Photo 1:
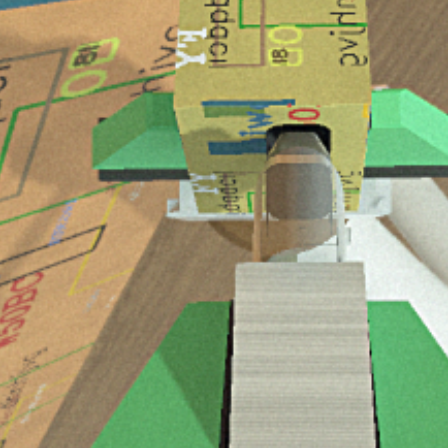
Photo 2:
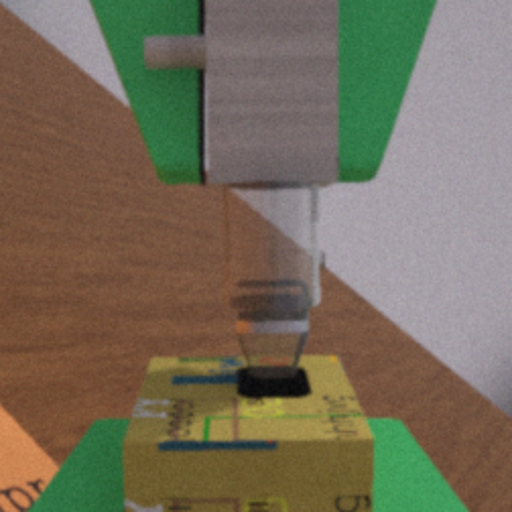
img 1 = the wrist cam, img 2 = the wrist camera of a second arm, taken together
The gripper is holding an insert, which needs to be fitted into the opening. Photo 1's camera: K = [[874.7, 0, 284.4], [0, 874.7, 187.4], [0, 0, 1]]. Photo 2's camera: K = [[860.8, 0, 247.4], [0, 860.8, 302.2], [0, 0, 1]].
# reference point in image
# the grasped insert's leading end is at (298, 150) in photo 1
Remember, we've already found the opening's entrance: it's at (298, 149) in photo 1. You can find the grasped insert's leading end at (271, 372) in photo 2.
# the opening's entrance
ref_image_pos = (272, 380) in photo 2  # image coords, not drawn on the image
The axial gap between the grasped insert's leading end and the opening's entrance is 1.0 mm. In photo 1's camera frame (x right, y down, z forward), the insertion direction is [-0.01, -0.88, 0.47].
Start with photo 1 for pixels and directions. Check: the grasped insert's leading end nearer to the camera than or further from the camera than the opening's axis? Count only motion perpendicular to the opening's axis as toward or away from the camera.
Nearer

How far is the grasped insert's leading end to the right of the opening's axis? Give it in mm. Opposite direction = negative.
0

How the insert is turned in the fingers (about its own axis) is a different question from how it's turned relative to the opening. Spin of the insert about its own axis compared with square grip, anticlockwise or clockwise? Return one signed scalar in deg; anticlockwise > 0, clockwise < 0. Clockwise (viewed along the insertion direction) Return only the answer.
0

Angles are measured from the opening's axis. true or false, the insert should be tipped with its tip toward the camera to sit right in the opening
true

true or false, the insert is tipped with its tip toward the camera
false

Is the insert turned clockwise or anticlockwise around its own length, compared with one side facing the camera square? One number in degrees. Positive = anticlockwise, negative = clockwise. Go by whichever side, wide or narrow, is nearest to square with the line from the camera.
0

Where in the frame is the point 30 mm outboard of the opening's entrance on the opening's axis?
(300, 300)

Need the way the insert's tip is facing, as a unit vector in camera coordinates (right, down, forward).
[0.00, -0.82, 0.57]

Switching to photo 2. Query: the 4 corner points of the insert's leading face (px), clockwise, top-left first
(250, 367), (290, 366), (294, 377), (251, 378)

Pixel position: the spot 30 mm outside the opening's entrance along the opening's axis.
(272, 200)

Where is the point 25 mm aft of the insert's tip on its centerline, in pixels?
(270, 223)

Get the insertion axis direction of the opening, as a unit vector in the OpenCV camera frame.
[0.01, 0.98, 0.21]

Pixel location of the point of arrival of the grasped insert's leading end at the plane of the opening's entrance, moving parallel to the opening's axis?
(271, 377)

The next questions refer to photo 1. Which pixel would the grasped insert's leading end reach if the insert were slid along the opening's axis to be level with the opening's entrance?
(298, 145)

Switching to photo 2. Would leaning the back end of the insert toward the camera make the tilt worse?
No

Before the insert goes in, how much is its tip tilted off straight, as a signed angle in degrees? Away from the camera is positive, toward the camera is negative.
-7°

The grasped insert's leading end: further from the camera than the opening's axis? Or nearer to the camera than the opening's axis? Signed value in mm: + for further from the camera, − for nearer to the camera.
2
